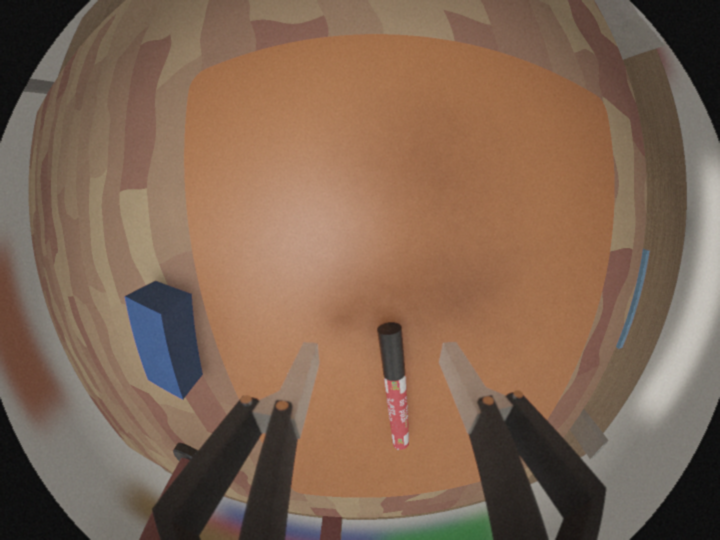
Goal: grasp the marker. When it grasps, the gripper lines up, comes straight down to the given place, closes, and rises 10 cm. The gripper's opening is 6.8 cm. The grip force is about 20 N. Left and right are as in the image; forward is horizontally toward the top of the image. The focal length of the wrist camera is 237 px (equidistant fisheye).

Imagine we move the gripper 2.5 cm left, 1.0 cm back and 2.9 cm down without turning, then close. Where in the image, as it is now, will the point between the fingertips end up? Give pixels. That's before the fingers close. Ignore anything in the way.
[340, 341]

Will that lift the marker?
No

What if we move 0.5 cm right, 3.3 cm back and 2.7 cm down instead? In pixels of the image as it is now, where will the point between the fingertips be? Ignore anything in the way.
[383, 368]

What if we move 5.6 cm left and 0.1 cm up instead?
[281, 352]

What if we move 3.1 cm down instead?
[378, 327]
